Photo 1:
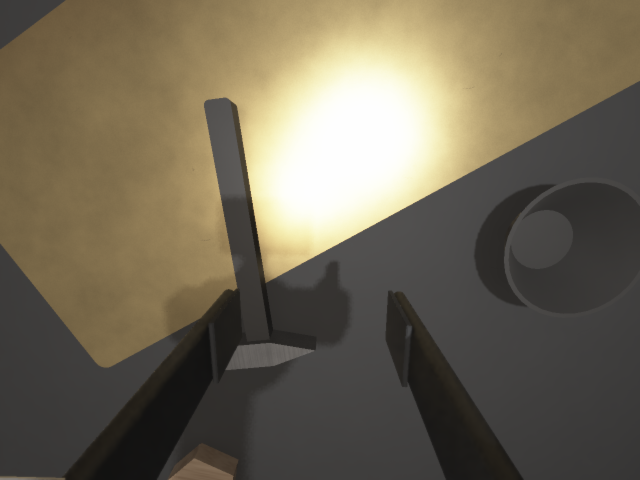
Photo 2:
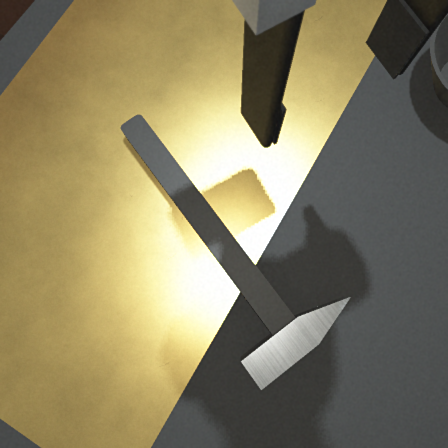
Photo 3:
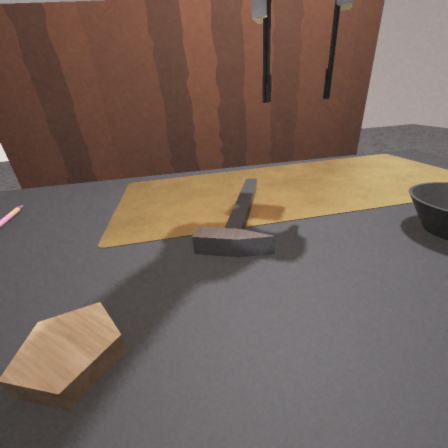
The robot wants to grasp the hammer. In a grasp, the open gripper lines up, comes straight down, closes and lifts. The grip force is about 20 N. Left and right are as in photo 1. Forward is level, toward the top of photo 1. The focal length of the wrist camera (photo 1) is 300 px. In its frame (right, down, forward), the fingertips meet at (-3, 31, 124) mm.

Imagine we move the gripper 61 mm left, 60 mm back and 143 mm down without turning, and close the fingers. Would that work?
Yes

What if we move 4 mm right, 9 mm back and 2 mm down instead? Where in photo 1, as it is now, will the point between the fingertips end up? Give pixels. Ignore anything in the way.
(323, 332)

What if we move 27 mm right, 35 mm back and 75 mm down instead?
(358, 312)

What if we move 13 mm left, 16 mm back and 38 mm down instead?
(293, 309)

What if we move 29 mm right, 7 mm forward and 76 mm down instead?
(362, 251)

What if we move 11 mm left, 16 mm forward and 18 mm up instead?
(278, 294)

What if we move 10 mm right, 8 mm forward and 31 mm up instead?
(341, 338)

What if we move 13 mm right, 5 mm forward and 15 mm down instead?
(343, 290)
